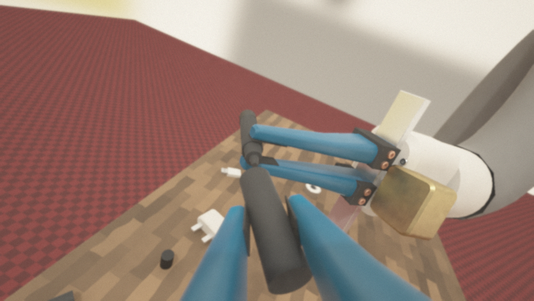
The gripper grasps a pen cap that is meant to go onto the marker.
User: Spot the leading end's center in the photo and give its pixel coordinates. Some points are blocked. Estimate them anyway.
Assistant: (254, 178)
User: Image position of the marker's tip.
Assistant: (255, 165)
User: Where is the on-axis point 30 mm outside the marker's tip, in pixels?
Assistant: (261, 206)
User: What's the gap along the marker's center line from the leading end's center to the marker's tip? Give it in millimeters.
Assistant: 13 mm
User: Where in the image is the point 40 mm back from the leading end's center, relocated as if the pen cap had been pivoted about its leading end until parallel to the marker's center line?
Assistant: (265, 256)
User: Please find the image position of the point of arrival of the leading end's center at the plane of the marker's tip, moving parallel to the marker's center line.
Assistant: (252, 164)
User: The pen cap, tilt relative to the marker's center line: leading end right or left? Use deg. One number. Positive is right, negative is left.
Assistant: -8
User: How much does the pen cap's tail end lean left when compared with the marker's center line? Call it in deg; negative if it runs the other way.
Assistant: -8
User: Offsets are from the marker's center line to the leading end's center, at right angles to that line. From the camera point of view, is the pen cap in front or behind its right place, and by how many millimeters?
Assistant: In front, 1 mm
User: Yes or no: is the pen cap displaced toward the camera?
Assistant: Yes
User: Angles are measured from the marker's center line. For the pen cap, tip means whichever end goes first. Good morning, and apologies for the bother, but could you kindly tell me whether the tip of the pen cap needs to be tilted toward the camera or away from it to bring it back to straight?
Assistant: Away
